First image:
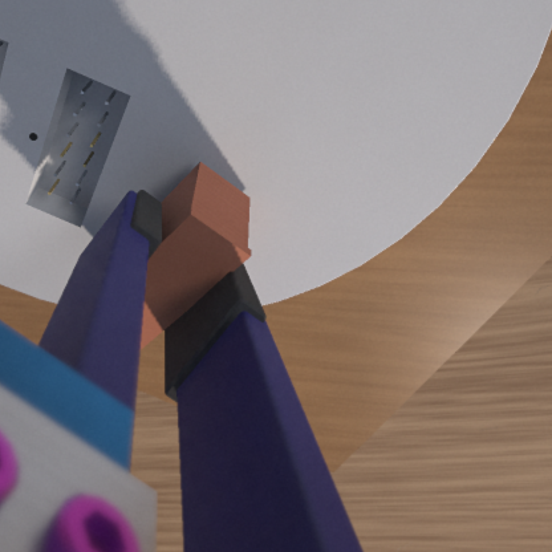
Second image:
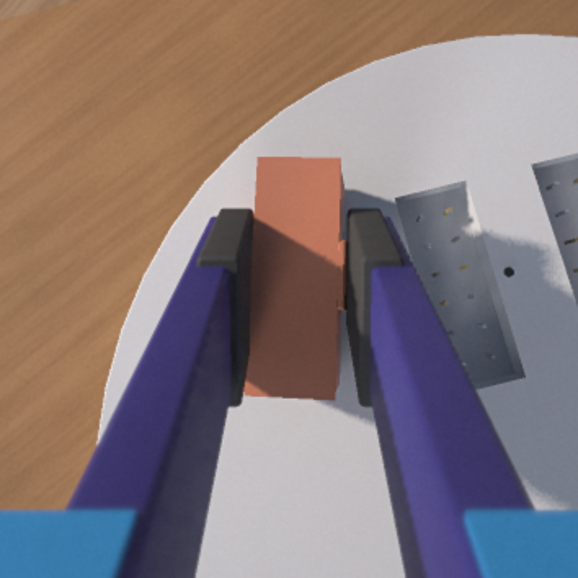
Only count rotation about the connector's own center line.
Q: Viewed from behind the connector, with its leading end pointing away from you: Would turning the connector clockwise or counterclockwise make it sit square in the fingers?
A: counterclockwise

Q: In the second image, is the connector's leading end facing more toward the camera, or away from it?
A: away

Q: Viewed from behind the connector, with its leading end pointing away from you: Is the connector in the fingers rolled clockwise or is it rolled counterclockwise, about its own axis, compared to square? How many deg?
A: 2° clockwise

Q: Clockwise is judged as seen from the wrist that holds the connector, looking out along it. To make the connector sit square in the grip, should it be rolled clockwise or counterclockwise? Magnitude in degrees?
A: 2° counterclockwise
